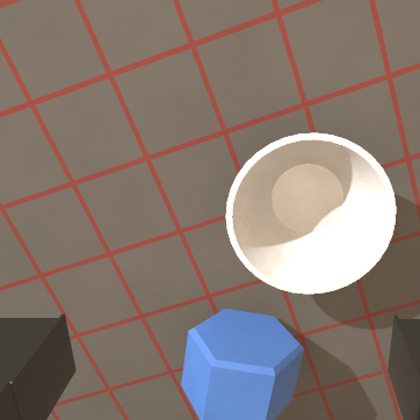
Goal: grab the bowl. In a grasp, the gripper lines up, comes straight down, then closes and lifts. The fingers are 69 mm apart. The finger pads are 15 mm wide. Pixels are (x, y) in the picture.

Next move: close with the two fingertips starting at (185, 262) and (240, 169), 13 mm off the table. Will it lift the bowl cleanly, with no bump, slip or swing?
No
